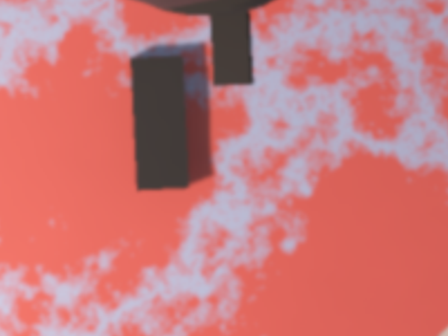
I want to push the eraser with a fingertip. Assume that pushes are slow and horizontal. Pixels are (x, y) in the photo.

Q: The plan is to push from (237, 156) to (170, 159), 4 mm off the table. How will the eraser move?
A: It slides, and turns clockwise by about 25° (seen from above).
